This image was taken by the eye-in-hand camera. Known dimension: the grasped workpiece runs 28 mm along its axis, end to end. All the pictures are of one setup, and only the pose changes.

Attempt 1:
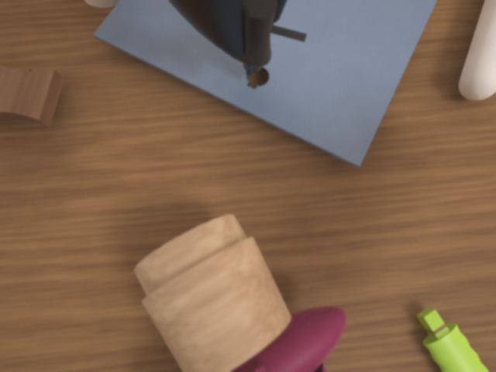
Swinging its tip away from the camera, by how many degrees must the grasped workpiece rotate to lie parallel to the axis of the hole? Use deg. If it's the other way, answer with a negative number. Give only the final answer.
-2

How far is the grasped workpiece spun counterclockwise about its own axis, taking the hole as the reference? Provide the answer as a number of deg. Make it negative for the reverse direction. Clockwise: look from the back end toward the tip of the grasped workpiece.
11

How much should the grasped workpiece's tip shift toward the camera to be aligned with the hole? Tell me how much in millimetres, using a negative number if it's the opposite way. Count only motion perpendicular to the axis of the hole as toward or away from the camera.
1.1

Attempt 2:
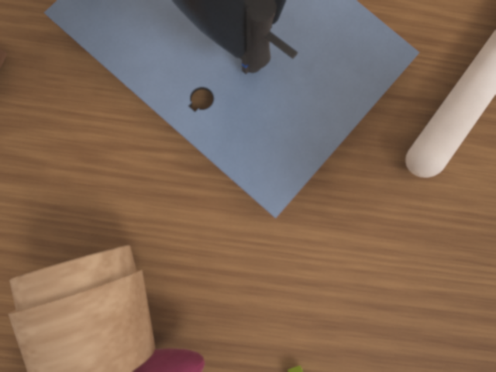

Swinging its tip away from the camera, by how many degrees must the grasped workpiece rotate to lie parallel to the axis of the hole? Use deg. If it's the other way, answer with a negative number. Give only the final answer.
6

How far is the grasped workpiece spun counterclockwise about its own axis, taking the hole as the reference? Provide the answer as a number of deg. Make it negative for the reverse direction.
0

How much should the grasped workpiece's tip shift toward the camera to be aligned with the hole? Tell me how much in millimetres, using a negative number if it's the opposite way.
10.9

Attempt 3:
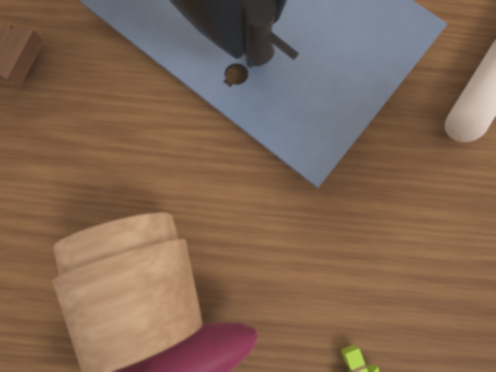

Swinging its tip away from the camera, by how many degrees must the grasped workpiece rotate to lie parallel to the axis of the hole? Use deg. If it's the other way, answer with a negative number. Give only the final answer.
-7

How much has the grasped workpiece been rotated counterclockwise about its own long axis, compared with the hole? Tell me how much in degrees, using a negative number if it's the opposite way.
-2

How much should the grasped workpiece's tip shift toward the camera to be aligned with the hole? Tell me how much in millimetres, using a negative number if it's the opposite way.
6.3
